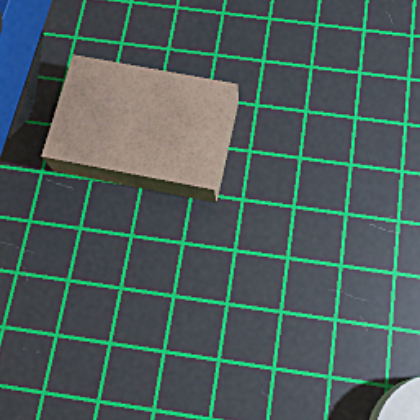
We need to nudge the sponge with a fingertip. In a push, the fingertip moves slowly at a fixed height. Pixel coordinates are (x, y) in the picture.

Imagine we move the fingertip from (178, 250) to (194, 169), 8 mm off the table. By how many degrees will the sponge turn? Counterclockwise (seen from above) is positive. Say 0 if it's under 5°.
22
